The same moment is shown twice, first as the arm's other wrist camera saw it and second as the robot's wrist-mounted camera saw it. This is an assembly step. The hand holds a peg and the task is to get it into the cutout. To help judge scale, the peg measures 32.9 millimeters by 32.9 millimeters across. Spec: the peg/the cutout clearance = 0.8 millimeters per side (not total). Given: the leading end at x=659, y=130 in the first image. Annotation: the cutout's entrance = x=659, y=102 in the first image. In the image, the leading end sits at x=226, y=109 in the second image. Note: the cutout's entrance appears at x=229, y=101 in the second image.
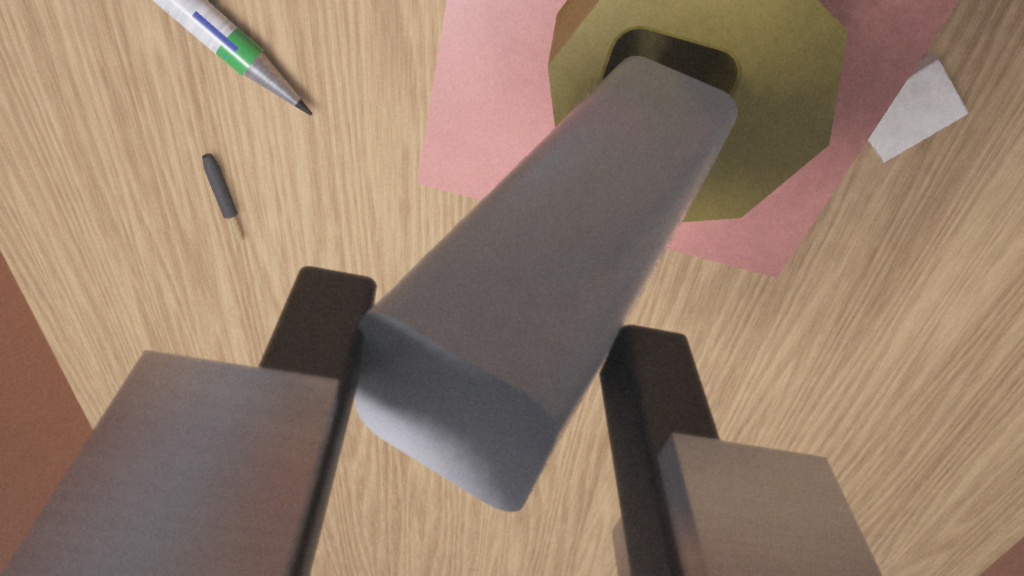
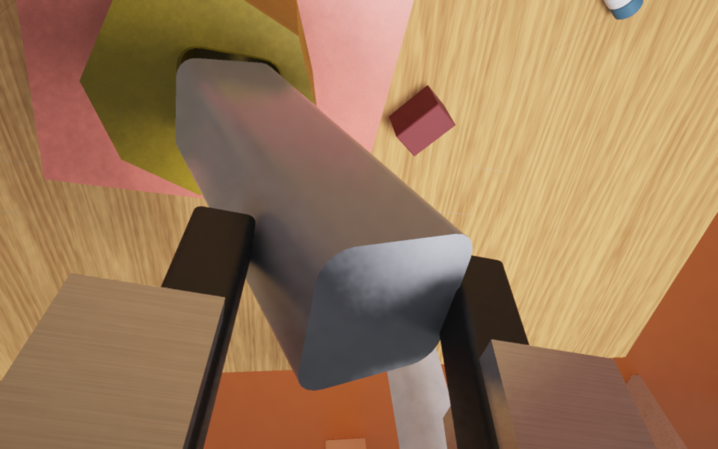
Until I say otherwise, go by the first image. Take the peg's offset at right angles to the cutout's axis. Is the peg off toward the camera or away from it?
away

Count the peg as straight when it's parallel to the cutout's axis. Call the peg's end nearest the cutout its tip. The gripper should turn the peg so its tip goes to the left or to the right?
So the tip goes to the left.

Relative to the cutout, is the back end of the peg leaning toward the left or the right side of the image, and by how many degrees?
Toward the left side, 21 degrees

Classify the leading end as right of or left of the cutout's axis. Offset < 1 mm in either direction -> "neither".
Left

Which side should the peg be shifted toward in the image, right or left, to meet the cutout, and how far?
Right, 1 mm
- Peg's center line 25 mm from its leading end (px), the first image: x=627, y=173
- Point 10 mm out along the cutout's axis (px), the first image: x=662, y=117
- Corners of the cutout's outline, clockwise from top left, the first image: x=621, y=23, x=747, y=59, x=693, y=171, x=581, y=141
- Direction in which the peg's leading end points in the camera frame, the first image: [0.47, -0.58, 0.67]
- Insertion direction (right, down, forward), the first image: [0.11, -0.62, 0.77]
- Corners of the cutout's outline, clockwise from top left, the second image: x=180, y=45, x=283, y=64, x=271, y=150, x=177, y=136
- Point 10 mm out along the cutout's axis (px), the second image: x=226, y=114
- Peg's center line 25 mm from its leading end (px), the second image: x=249, y=139
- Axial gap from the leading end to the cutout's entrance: 0.012 m
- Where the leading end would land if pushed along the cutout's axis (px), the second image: x=229, y=94
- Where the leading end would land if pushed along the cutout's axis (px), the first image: x=656, y=111
